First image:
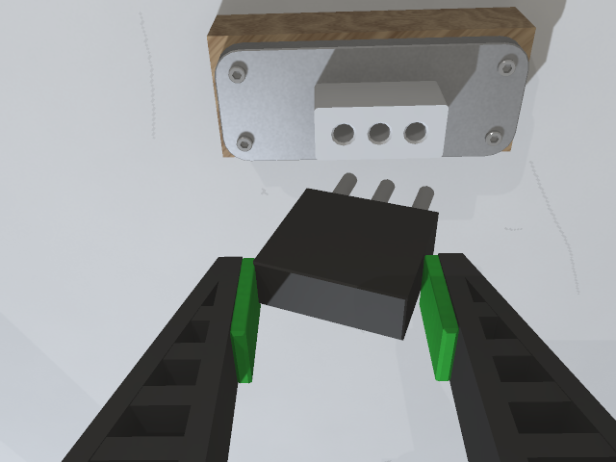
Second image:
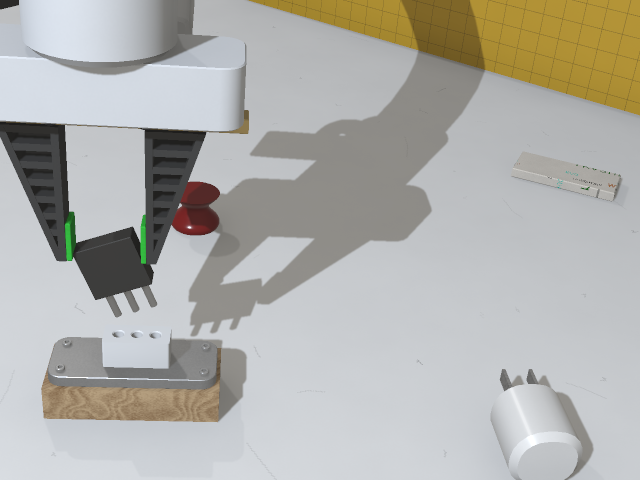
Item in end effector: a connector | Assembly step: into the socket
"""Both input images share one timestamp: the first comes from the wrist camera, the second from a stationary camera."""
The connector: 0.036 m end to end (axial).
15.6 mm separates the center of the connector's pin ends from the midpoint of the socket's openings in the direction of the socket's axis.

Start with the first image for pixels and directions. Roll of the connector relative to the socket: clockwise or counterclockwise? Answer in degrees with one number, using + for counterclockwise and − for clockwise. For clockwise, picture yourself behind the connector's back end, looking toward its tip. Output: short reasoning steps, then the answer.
Across its tip, its midline runs from (343, 178) to (433, 194)
Matched to the socket, that would run from (343, 178) to (433, 194)
So it's rolled about 0°
=> 0

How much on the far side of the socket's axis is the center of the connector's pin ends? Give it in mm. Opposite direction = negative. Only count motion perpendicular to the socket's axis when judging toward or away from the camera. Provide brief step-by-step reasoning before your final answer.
The first image: tip at (387, 185), socket at (379, 133)
The second image: tip at (136, 310), socket at (137, 334)
Let g be the gap along the axis, d the offset away from the first image's camera, and s the offset to the right in the first image
s ≈ -0.6 mm
In the first image it looks 10.7 mm out along the axis: 0.46 g + 0.89 d = 10.7
In the second image it looks 10.2 mm out along the axis: 0.8 g - 0.59 d + 0.06 s = 10.2
Solving: g = 15.7 mm, d = 3.9 mm
=> 3.9

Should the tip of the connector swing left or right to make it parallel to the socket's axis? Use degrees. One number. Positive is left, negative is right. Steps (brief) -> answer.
Tip at (387, 185)
30 mm back along its center line: (339, 276)
If it were straight, that would be at (406, 284)
The difference has a component of 63.7 px left
At about 6.14 px/mm, that's 63.7 / 6.14 = 10.4 mm
Its back end leans asin(10.4 / 30) = 20° that way, so its tip points right
=> 20
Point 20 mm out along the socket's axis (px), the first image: (389, 181)
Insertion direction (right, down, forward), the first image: [0.01, -0.60, 0.80]
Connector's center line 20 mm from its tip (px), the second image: (118, 272)
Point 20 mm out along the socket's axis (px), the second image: (136, 296)
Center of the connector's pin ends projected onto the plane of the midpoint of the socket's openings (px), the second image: (136, 339)
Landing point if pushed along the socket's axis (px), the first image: (380, 149)
